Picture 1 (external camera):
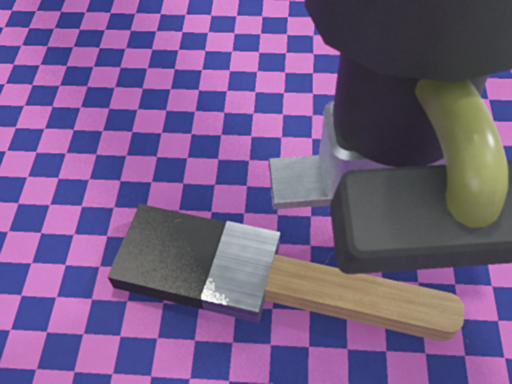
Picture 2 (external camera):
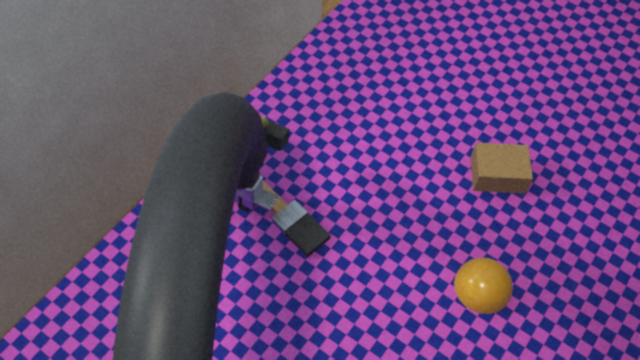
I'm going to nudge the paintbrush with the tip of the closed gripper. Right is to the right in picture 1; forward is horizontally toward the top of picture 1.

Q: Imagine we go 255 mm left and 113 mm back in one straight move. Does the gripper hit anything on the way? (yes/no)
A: yes
